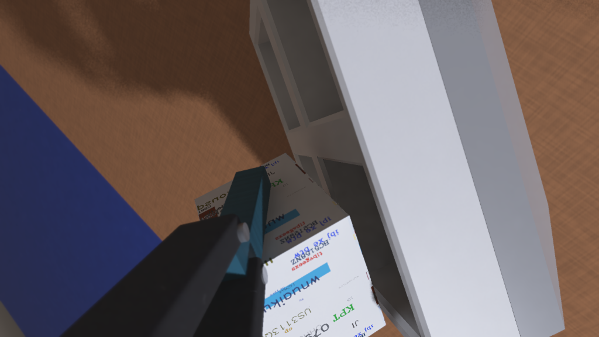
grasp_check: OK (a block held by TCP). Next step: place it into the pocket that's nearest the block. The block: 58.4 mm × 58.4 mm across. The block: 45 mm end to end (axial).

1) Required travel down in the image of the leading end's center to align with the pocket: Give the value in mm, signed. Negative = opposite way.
5.8
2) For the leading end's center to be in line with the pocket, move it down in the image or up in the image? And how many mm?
down, 5.8 mm
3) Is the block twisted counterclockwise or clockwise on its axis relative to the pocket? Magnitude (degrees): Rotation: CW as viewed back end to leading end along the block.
clockwise, 23°
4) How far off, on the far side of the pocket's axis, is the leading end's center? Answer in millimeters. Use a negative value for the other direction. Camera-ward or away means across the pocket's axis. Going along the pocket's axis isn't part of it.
8.5
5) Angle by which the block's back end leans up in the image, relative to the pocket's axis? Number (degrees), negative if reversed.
-7
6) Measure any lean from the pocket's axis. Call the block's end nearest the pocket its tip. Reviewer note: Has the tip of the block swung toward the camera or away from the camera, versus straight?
The tip has swung 2° away from the camera.
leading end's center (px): [332, 232]
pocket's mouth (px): [360, 236]
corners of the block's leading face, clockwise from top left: [285, 152], [349, 215], [386, 324], [322, 242]
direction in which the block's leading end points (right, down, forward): [0.87, -0.46, 0.18]
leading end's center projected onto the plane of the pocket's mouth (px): [351, 224]
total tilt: 8°
